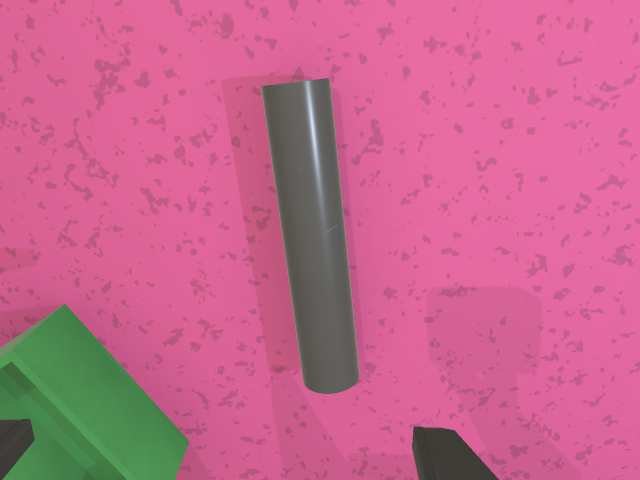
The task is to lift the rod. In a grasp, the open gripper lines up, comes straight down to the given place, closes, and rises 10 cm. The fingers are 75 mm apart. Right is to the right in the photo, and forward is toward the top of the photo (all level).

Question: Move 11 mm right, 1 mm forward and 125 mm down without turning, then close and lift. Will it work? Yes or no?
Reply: Yes

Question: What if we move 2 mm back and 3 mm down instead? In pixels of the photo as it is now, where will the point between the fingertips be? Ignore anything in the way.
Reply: (224, 431)
